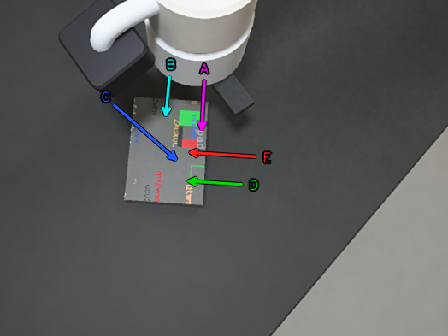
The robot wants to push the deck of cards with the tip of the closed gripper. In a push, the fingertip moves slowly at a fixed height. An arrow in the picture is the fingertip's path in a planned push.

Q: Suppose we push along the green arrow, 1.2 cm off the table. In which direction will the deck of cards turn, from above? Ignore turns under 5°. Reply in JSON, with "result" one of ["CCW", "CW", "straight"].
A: {"result": "CW"}
